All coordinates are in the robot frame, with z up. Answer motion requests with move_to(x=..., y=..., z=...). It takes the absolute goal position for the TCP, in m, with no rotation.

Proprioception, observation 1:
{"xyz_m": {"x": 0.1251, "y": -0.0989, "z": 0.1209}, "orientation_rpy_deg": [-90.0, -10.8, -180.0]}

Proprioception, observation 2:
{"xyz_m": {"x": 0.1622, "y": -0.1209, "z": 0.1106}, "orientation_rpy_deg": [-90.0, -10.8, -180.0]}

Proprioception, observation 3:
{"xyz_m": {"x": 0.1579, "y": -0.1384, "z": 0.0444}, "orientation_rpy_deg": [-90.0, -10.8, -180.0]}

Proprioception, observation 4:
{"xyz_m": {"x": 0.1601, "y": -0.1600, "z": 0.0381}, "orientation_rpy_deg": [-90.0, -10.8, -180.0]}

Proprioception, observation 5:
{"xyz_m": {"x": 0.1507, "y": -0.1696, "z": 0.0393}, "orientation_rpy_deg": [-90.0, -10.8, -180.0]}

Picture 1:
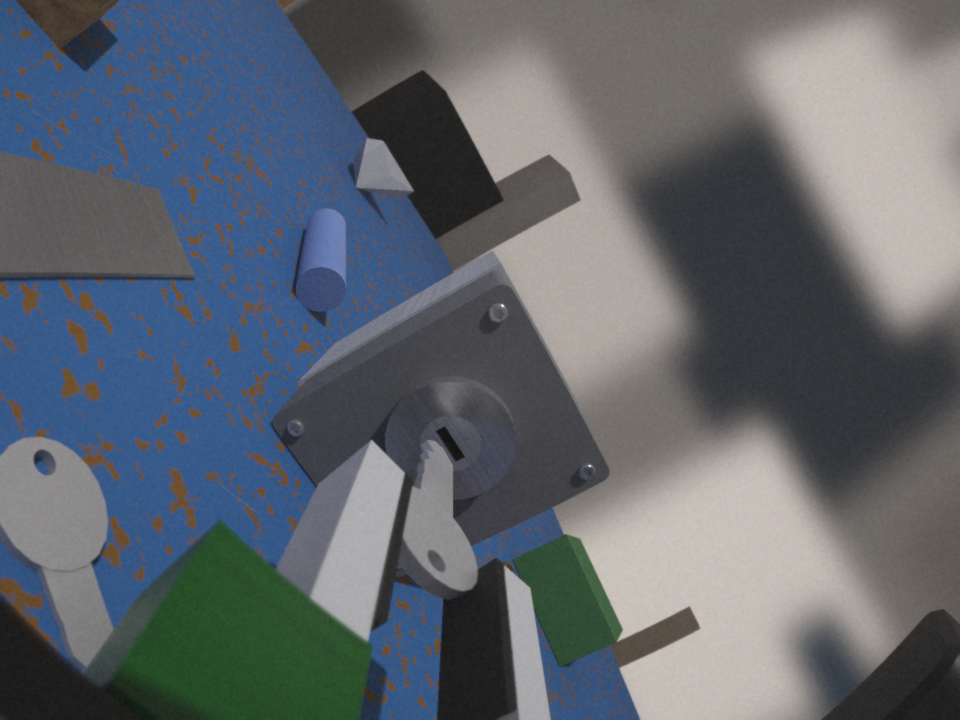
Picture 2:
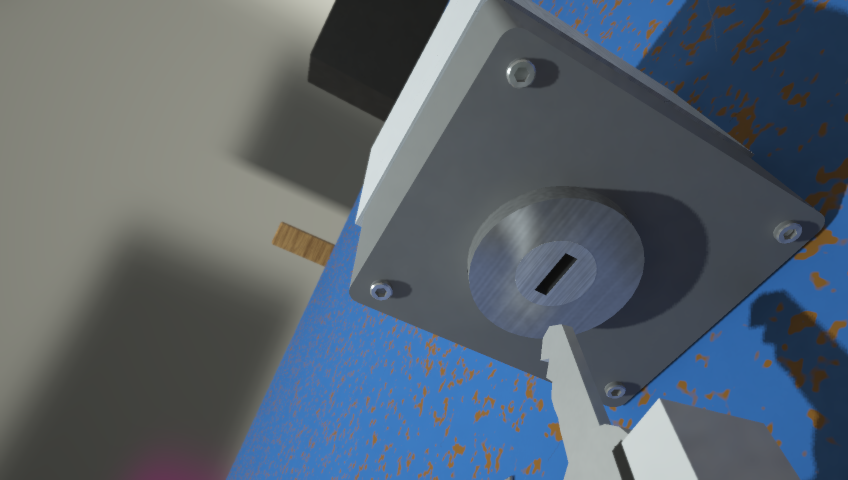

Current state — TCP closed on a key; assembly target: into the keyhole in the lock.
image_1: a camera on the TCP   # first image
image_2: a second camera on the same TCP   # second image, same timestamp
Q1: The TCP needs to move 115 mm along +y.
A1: move_to(x=0.1507, y=-0.0546, z=0.0393)

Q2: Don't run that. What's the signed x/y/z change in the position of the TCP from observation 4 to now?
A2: {"x": -0.0094, "y": -0.0096, "z": 0.0012}
